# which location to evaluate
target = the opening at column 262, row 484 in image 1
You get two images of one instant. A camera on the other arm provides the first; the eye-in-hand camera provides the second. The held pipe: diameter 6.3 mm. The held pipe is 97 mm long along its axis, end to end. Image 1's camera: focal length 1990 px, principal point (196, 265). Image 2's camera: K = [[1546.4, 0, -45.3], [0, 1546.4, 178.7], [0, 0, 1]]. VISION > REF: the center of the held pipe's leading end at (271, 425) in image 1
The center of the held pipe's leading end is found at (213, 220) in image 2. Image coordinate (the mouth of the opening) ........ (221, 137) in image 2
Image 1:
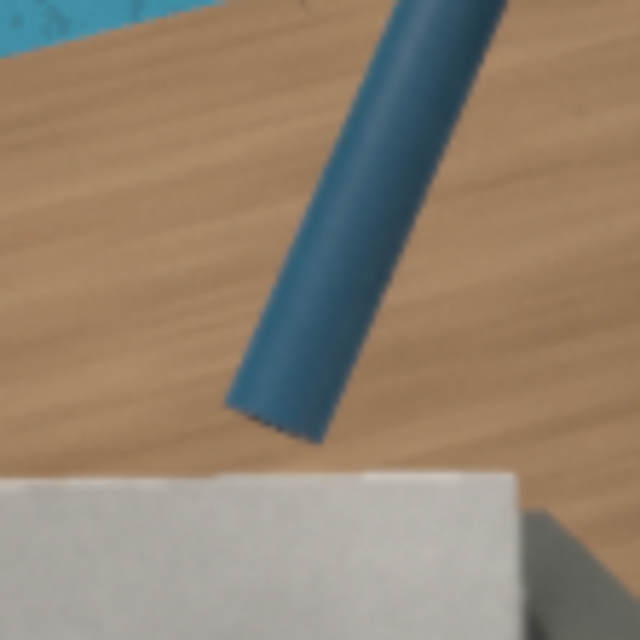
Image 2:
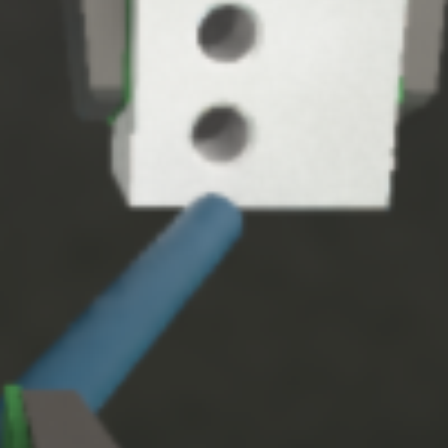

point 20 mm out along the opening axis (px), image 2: (261, 184)
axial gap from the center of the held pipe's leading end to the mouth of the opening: 3.6 mm
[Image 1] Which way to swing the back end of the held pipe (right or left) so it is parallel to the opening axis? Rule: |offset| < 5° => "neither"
left
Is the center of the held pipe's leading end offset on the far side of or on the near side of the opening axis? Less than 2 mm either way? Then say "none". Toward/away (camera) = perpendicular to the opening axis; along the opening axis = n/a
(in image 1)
far side
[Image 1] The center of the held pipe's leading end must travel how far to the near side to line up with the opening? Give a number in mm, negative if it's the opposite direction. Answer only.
8.7
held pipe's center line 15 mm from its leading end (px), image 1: (369, 196)
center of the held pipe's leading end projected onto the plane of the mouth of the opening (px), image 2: (207, 211)
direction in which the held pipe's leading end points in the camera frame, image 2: [0.39, -0.24, 0.89]
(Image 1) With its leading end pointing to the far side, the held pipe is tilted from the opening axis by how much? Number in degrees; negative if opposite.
-2
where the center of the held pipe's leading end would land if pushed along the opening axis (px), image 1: (273, 486)
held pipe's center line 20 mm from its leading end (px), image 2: (165, 274)
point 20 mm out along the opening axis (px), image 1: (253, 124)
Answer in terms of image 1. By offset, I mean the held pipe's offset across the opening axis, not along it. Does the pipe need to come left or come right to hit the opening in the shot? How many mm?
Left, 0.6 mm
